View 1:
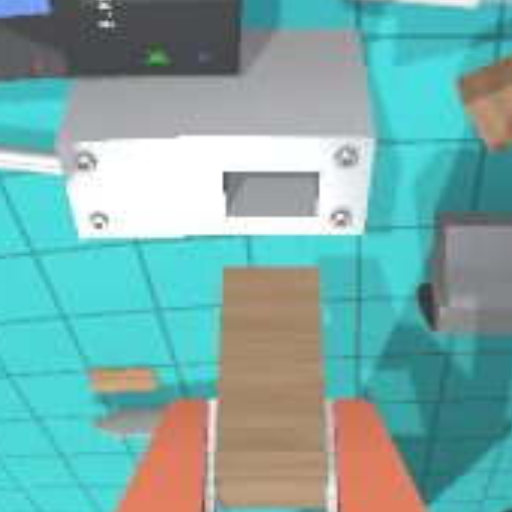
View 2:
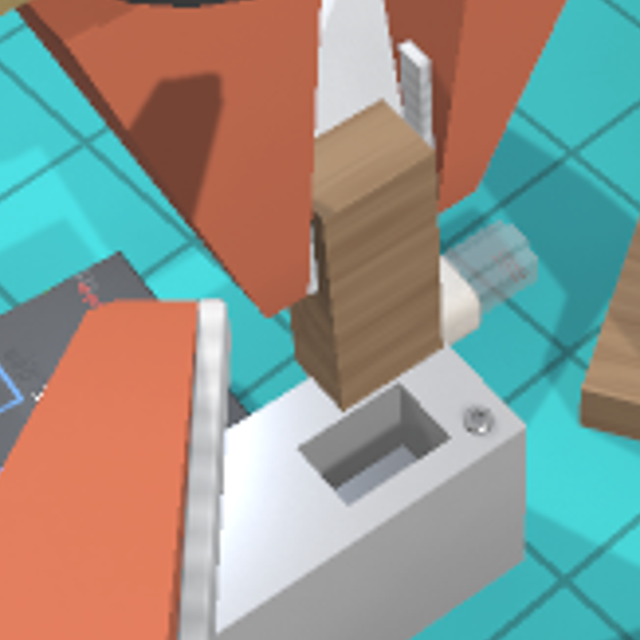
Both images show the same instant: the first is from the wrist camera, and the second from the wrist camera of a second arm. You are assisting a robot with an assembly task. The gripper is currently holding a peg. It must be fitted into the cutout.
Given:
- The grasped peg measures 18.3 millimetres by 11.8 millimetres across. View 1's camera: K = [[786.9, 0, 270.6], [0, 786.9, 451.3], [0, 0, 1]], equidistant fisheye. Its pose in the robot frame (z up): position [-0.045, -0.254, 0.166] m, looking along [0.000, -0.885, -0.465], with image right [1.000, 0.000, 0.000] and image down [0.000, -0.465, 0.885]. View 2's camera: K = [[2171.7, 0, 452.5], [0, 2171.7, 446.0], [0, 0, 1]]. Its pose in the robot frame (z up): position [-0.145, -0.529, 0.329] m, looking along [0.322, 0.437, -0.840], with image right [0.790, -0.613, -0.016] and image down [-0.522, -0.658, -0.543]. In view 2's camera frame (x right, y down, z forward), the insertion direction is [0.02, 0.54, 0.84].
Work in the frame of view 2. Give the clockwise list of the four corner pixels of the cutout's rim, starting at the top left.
(296,448), (399,381), (451,438), (347,506)

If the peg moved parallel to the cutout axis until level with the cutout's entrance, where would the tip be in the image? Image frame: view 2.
(377,446)

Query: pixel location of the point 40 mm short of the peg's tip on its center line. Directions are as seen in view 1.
(271,471)

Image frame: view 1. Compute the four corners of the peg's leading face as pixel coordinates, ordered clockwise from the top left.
(222,267), (319,267), (316,305), (225,305)

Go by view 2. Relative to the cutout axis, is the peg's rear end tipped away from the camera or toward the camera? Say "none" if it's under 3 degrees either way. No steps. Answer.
none

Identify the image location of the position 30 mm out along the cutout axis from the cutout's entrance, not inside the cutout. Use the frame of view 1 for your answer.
(271,303)

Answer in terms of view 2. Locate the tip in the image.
(369,354)

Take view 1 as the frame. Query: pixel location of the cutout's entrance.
(271,194)

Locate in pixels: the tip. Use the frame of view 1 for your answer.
(271,286)

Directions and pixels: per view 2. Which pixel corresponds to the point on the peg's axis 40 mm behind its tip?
(354,179)

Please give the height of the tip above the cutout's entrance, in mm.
25 mm

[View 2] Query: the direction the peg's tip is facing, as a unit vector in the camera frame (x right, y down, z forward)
[0.02, 0.54, 0.84]

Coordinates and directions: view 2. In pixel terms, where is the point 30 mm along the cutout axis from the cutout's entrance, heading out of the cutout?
(364,331)

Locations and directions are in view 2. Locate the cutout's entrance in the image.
(373,443)

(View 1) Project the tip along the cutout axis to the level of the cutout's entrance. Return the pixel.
(271,197)

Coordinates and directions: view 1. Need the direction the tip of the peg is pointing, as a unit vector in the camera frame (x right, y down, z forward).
[0.00, -0.89, 0.47]

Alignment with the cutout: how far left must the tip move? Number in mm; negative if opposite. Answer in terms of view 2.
0

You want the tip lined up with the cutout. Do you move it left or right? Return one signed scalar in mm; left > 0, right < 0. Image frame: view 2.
0

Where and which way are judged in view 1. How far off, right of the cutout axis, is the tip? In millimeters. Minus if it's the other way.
0
